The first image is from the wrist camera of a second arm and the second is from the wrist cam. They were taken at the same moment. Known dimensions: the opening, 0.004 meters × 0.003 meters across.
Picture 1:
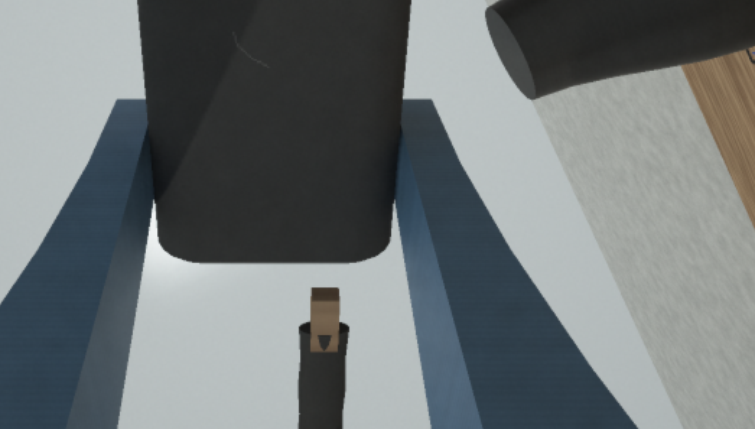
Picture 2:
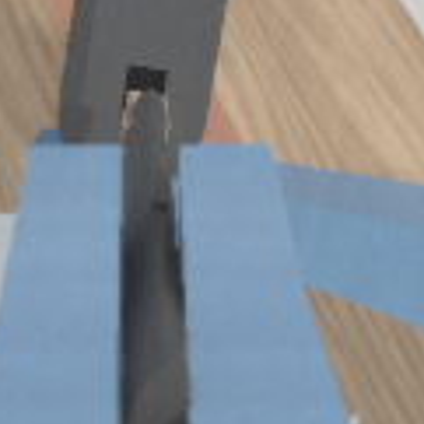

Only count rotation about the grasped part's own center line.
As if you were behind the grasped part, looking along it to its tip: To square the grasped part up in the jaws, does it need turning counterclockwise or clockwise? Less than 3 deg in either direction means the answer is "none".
Counterclockwise
